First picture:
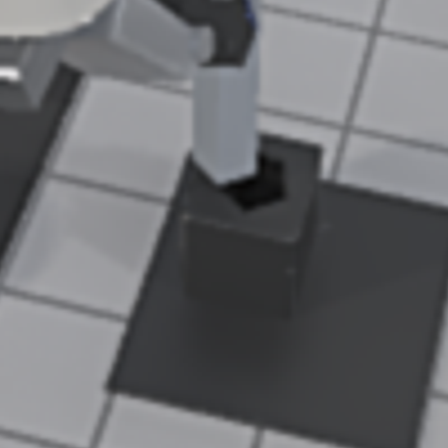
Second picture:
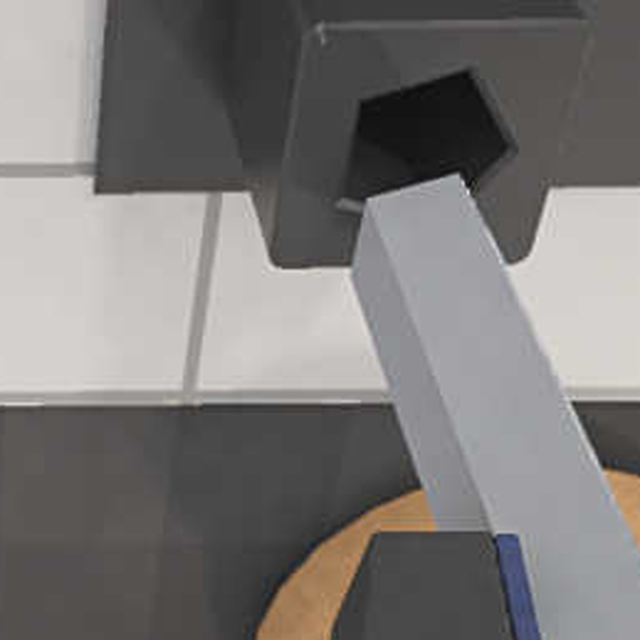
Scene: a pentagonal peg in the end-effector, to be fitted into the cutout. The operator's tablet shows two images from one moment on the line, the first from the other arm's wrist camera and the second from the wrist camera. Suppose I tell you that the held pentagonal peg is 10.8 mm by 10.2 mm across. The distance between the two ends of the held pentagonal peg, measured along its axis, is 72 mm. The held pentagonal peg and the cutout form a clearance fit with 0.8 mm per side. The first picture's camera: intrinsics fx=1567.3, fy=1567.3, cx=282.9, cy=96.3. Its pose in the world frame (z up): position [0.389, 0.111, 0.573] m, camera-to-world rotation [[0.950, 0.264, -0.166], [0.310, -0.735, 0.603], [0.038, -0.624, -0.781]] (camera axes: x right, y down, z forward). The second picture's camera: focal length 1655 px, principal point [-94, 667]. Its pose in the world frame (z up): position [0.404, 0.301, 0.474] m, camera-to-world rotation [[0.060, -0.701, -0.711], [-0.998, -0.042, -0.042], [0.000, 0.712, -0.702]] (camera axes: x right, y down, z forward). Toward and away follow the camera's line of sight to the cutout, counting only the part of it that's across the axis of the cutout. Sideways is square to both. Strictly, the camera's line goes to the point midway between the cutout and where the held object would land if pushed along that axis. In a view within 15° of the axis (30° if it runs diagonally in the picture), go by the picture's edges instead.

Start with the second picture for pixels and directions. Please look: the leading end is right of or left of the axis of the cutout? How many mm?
left, 2.7 mm
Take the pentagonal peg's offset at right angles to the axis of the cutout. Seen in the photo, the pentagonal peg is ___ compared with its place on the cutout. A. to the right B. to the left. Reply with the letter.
B
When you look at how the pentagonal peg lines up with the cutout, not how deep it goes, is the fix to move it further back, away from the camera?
No
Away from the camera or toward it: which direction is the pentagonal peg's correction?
Toward the camera.
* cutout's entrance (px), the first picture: [253, 179]
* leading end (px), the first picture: [227, 156]
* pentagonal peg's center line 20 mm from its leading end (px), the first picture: [228, 81]
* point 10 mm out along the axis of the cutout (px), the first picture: [255, 143]
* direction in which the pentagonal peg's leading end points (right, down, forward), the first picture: [-0.04, 0.62, 0.78]
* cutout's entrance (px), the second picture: [423, 153]
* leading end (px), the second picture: [418, 238]
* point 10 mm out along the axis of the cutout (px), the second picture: [454, 222]
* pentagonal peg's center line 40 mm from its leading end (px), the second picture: [566, 598]
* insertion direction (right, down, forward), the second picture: [0.00, -0.71, 0.70]
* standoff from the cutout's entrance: 4.1 mm
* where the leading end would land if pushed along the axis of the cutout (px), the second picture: [406, 210]
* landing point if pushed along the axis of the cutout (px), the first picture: [226, 171]
